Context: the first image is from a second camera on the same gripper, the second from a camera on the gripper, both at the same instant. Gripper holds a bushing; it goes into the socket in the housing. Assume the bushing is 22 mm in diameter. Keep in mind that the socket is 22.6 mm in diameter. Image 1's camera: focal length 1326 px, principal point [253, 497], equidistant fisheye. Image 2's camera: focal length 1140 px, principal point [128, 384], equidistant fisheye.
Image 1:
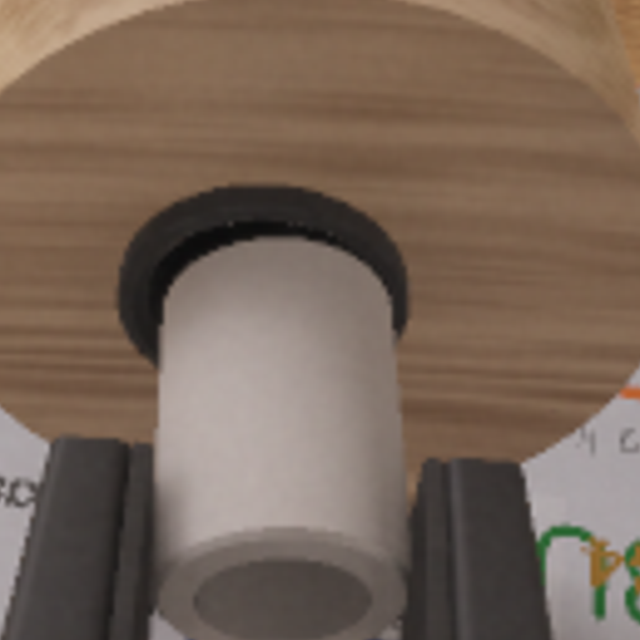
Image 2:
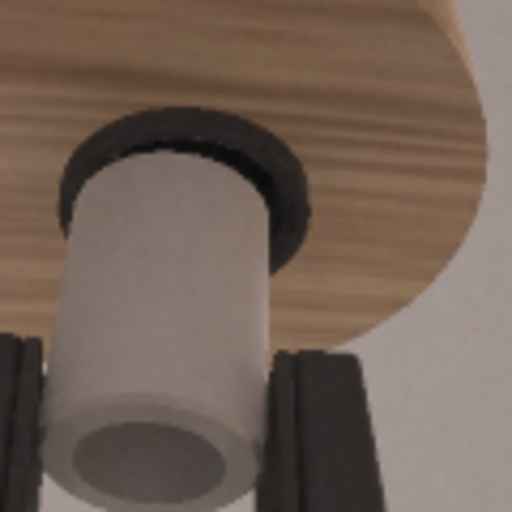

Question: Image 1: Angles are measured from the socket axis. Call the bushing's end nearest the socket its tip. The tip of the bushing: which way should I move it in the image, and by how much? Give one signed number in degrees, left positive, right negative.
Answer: -2.1°

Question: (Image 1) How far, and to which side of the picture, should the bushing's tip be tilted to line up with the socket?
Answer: 2.1° to the right

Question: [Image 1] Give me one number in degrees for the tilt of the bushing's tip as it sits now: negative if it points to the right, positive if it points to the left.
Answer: +2.1°

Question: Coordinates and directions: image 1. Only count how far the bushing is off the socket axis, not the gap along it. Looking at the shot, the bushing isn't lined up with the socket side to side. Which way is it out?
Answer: Right

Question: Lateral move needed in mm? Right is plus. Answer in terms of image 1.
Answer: -1.4 mm

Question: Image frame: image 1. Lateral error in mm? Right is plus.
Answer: 1.4 mm
